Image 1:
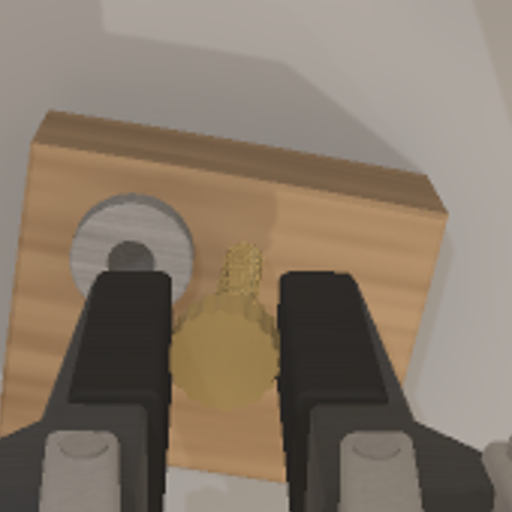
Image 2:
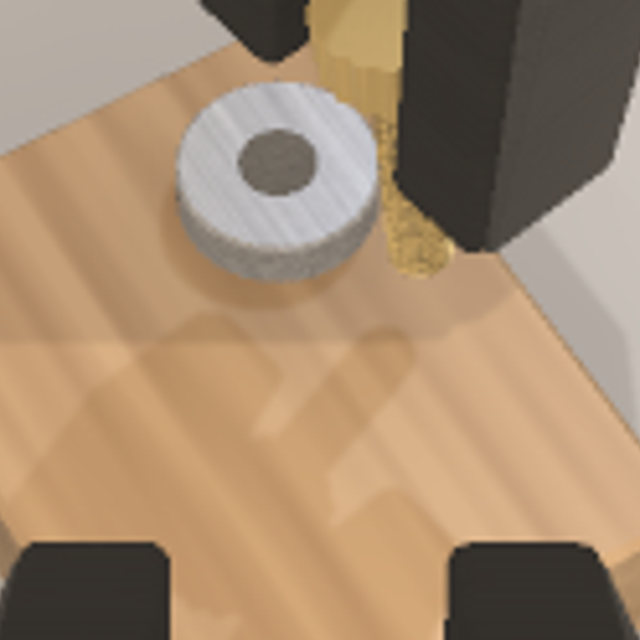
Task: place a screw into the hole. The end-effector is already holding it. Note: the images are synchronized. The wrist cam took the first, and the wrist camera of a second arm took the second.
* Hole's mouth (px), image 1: (131, 263)
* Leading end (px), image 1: (244, 259)
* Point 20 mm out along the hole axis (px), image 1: (121, 316)
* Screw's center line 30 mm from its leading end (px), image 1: (224, 353)
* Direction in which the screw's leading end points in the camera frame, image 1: [0.13, -0.45, 0.88]
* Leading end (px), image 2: (420, 251)
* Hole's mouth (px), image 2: (278, 162)
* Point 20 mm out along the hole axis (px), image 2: (278, 21)
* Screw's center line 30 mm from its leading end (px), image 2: (401, 19)
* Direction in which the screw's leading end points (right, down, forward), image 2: [0.13, 0.45, 0.88]
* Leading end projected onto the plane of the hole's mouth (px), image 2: (418, 271)
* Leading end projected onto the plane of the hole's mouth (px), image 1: (243, 252)

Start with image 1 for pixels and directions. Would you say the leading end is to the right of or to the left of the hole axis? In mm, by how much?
Right, 17.2 mm

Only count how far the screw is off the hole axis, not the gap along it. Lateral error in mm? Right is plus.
17.2 mm

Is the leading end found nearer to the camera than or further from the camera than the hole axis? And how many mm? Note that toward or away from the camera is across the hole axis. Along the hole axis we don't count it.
Nearer, 2.8 mm

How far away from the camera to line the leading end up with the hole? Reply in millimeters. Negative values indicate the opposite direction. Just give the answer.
2.8

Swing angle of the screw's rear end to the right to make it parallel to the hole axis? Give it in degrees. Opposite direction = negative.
6

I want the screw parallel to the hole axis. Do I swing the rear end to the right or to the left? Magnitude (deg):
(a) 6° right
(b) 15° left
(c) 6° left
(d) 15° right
a

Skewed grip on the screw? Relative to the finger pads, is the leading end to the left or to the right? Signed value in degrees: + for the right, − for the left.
6

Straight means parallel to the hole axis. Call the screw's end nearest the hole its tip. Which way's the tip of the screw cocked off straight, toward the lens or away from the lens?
Toward

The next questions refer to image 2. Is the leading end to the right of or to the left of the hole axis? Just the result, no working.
Right

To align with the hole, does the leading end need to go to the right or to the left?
Left
